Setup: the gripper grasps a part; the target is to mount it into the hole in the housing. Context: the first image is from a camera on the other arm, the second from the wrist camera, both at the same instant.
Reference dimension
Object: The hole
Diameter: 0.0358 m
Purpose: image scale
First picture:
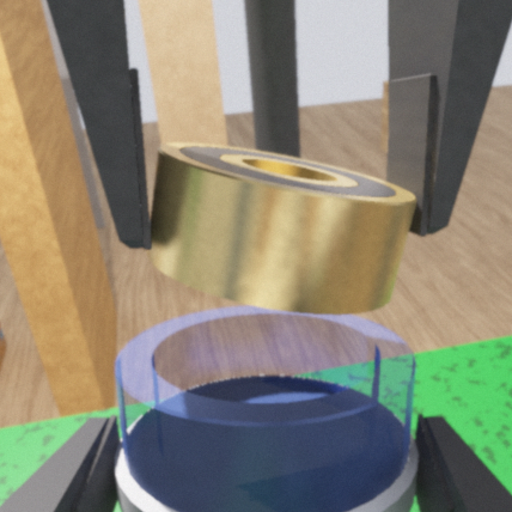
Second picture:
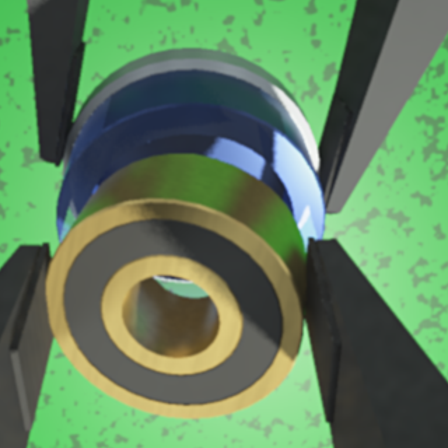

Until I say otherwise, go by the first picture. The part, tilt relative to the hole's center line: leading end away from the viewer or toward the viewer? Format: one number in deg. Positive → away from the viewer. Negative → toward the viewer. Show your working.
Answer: If it were straight, the part would be seen about 75° from end-on
It's seen about 74° from end-on
Its rear end leans 75 - 74 = 1° toward the viewer, so its leading end points away from the viewer
Final answer: 1
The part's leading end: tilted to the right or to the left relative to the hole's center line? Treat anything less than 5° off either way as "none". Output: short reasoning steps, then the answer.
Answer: Leading end at (271, 267)
10 mm back along its center line: (284, 199)
If it were straight, that would be at (271, 197)
The difference has a component of 13.3 px to the right
At about 7.19 px/mm, that's 13.3 / 7.19 = 1.8 mm
Its rear end leans asin(1.8 / 10) = 10° that way, so its leading end points to the left
Final answer: left
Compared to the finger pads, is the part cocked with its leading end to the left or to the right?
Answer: left
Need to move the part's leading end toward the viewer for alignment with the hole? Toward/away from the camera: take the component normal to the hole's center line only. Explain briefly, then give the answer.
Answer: The first picture: leading end at (271, 267), hole at (267, 350)
The second picture: leading end at (189, 260), hole at (191, 227)
Let g be the gap along the axis, d the offset away from the first picture's camera, and s the offset to the right in the first picture
s ≈ 0.8 mm
In the first picture it looks 12.0 mm out along the axis: 0.92 g + 0.38 d = 12.0
In the second picture it looks 5.0 mm out along the axis: 0.55 g + 0.82 d - 0.15 s = 5.0
Solving: g = 14.5 mm, d = -3.5 mm
Final answer: no
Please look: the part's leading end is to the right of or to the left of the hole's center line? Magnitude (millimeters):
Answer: right, 0.8 mm
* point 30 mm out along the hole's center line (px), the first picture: (264, 154)
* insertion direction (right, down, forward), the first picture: [-0.01, 0.94, 0.33]
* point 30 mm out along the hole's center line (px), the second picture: (190, 351)
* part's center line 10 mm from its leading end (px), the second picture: (176, 299)
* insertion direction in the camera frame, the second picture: [-0.02, -0.45, 0.90]
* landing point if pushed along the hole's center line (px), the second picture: (190, 209)
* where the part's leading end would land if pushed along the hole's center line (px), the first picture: (272, 359)
